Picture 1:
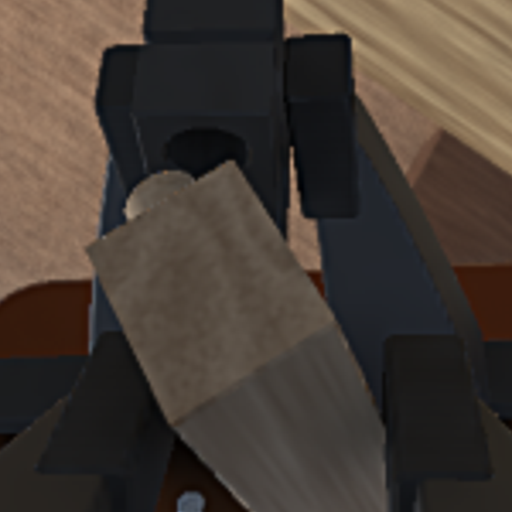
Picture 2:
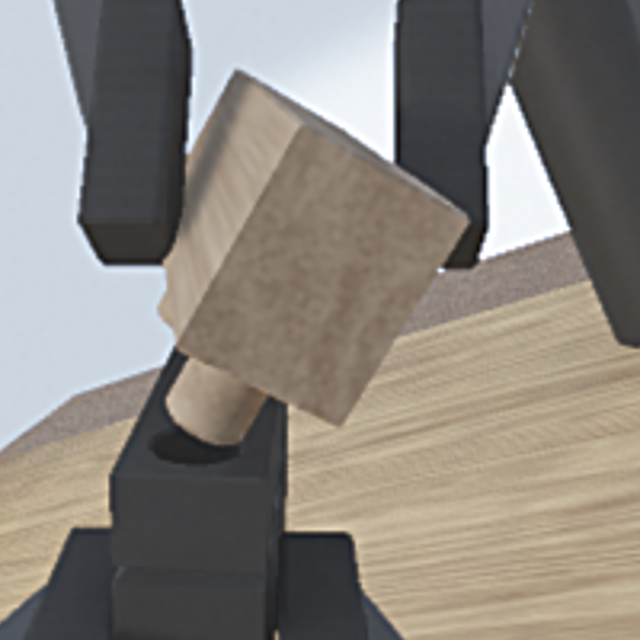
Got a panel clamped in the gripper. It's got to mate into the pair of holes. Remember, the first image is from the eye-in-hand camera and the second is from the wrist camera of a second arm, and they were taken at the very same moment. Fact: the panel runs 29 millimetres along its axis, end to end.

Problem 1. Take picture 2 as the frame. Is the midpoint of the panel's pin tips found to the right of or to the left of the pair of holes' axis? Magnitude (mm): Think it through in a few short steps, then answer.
Leading end at x=191, y=369, pair of holes at x=215, y=390
Gap along the axis ≈ 3.0 mm
Pushed straight in, it lands at x=191, y=397
Its miss has a component of 23.9 px left
Scale that way ≈ 9.49 px/mm
Offset = 23.9 / 9.49 = 2.5 mm
=> 2.5 mm left
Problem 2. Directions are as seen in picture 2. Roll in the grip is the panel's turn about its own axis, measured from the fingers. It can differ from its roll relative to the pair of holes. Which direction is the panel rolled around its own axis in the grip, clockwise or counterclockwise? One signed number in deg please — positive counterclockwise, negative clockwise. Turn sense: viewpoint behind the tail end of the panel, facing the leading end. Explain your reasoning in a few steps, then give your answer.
Across its leading end, its midline runs from x=159, y=354 to x=222, y=385
Square in the fingers, that would run from x=159, y=352 to x=222, y=387
So it's rolled about 14° counterclockwise
=> +14
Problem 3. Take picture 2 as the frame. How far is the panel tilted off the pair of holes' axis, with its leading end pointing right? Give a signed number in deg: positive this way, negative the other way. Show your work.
Leading end at x=191, y=369
20 mm back along its center line: x=286, y=202
If it were straight, that would be at x=189, y=178
The difference has a component of 97.9 px right
At about 10.12 px/mm, that's 97.9 / 10.12 = 9.7 mm
Its tail end leans asin(9.7 / 20) = 29° that way, so its leading end points left
=> -29
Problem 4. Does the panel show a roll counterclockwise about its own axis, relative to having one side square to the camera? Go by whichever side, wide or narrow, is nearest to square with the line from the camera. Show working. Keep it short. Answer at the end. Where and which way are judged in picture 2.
Across its leading end, its midline runs from x=159, y=354 to x=222, y=385
Square to the camera, that would run from x=159, y=352 to x=222, y=387
So it's rolled about 14° counterclockwise
=> Yes
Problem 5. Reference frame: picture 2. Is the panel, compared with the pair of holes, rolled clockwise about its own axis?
No
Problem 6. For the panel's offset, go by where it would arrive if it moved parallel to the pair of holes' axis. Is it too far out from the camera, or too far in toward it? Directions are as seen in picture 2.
Too far in toward the camera, 1.7 mm.
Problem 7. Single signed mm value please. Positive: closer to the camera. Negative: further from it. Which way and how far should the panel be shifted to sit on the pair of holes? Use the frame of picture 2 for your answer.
-1.7
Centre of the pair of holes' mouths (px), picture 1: x=219, y=225
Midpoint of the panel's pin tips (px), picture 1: x=199, y=257
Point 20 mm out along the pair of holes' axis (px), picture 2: x=214, y=205
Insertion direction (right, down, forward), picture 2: [-0.01, 0.95, 0.30]
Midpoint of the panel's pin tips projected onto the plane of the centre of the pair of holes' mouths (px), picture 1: x=200, y=234
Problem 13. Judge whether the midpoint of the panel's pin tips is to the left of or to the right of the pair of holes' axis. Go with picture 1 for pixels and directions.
Left
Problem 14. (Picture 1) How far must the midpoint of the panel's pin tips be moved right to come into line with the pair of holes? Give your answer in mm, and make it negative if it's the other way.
+2.0
